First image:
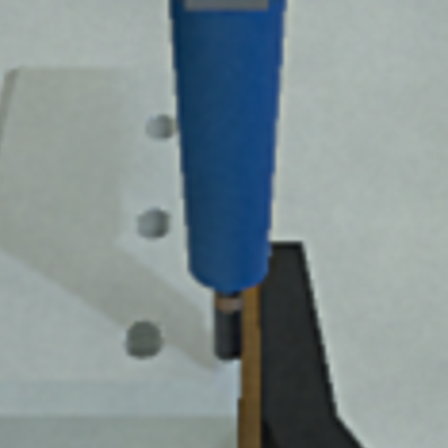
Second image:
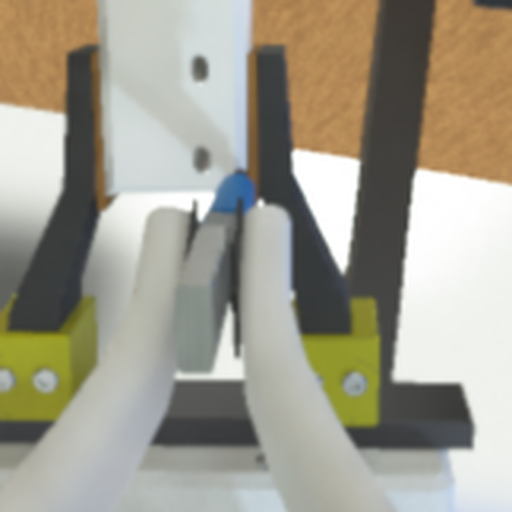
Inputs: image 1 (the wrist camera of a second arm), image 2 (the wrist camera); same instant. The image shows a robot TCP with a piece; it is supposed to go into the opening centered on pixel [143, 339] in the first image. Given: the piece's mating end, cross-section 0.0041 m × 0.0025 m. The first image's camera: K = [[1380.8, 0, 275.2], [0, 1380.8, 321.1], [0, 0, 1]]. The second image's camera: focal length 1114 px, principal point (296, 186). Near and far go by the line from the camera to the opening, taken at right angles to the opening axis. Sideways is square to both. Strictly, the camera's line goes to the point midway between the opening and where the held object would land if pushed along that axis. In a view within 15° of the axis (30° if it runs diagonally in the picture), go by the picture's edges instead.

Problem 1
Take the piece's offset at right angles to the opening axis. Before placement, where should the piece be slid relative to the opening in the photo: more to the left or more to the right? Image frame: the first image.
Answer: It should be slid more to the left.
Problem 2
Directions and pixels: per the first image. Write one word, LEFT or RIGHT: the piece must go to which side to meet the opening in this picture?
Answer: LEFT
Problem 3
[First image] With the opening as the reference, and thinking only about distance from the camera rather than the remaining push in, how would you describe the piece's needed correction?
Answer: Further from the camera
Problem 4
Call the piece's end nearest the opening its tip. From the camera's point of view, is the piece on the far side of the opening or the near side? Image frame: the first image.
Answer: The near side
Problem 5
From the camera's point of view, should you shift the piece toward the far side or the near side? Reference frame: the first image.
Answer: The far side
